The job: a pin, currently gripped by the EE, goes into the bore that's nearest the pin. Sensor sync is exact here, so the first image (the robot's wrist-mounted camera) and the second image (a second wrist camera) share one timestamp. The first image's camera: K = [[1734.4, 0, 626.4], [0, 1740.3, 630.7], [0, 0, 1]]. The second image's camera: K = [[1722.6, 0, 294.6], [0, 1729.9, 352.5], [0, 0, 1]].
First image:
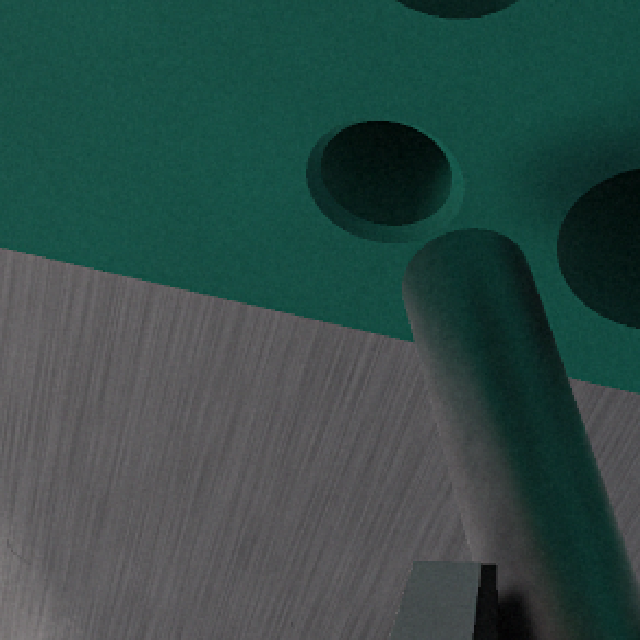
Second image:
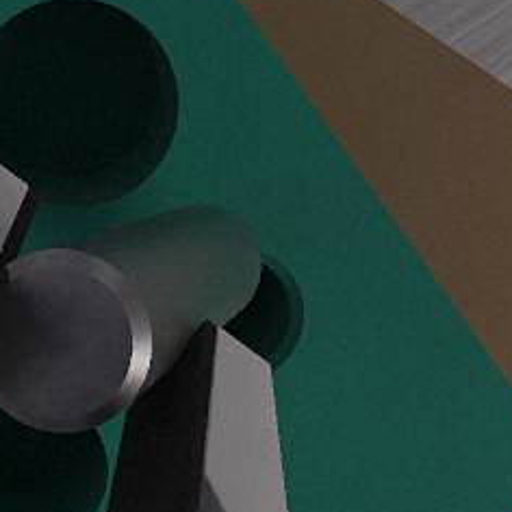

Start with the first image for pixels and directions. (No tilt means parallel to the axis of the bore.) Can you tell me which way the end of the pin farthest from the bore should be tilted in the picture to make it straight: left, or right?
Left

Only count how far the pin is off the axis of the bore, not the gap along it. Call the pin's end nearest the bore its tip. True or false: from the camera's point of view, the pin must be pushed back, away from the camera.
False

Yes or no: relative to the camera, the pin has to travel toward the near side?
Yes

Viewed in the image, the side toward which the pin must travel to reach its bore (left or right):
Left

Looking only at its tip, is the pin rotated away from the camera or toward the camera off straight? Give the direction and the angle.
Away from the camera, 7°
